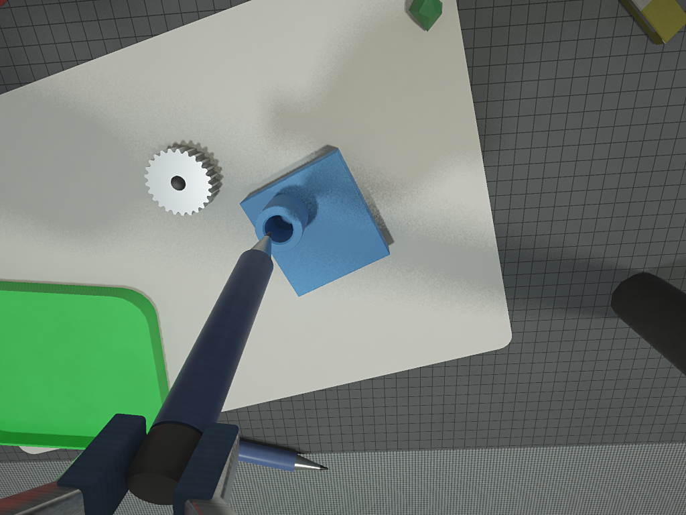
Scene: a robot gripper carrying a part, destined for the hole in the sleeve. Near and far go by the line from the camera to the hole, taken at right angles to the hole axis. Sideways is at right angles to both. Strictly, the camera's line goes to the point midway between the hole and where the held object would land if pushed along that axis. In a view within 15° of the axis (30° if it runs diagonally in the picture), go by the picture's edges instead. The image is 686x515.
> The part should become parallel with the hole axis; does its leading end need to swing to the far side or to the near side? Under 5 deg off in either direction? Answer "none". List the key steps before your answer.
If it were straight, the part would be seen about 22° from end-on
It's seen about 30° from end-on
Its tail end leans 30 - 22 = 8° to the far side, so its leading end points to the near side
Final answer: far side
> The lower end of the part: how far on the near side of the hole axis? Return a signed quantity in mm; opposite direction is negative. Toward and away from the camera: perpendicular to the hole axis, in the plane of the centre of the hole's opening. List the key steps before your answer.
Leading end at (270, 232), hole at (278, 229)
Gap along the axis ≈ 26.8 mm
Pushed straight in, it lands at (279, 218)
Its miss has a component of 10.3 px to the near side
Scale that way ≈ 1.58 px/mm
Offset = 10.3 / 1.58 = 6.5 mm
Final answer: 6.5
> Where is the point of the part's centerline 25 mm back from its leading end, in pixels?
(259, 257)
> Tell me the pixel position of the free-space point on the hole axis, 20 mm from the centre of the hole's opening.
(272, 241)
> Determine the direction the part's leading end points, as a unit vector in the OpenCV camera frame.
[0.04, -0.53, 0.85]
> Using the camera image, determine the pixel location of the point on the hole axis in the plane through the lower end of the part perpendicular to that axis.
(269, 245)
